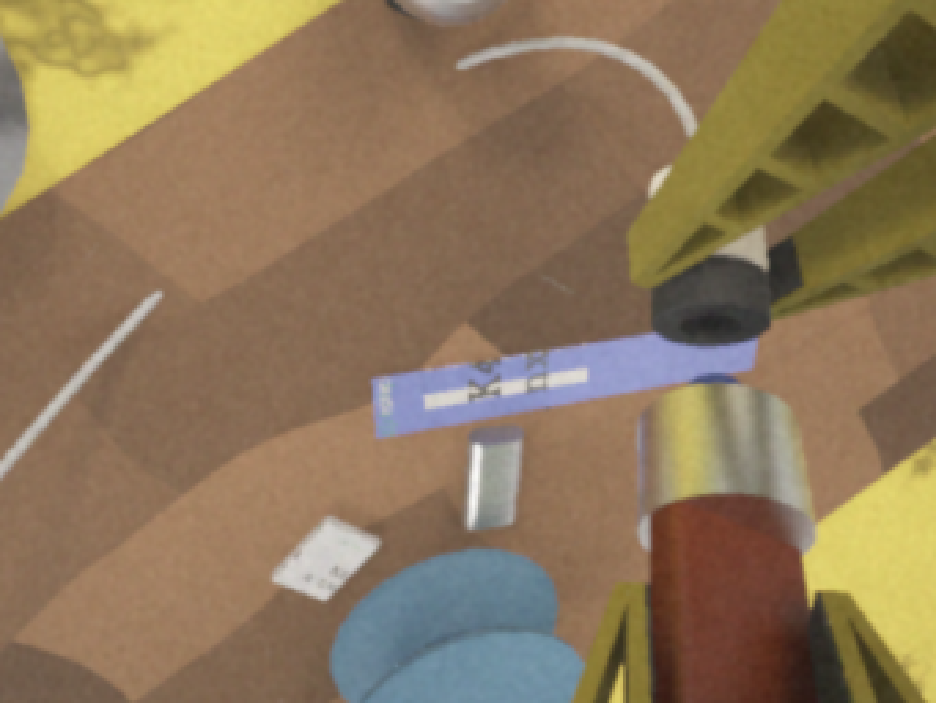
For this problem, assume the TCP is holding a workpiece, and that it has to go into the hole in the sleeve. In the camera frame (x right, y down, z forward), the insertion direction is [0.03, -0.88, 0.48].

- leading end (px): (713, 390)
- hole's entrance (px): (710, 326)
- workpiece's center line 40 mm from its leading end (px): (733, 609)
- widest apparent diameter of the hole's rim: 63 px
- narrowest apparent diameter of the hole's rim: 23 px
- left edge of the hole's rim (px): (679, 327)
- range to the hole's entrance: 15.3 cm
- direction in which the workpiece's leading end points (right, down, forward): [0.04, -0.69, 0.73]
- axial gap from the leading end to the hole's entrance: 10.5 mm
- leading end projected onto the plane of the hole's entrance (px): (711, 338)
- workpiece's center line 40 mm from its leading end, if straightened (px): (724, 627)
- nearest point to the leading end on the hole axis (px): (713, 380)

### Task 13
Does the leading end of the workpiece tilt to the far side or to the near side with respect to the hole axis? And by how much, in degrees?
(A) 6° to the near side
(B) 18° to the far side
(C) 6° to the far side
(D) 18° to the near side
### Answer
B

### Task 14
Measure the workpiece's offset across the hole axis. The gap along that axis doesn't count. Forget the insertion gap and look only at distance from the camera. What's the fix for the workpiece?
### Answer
Move it toward the camera.

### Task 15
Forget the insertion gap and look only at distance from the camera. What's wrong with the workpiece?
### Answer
Too far from the camera.
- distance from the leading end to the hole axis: 6.2 mm
